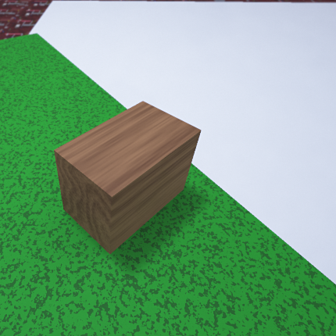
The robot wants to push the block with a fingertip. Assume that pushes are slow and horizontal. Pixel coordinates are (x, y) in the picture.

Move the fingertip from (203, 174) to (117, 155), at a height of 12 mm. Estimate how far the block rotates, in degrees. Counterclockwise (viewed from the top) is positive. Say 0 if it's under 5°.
38
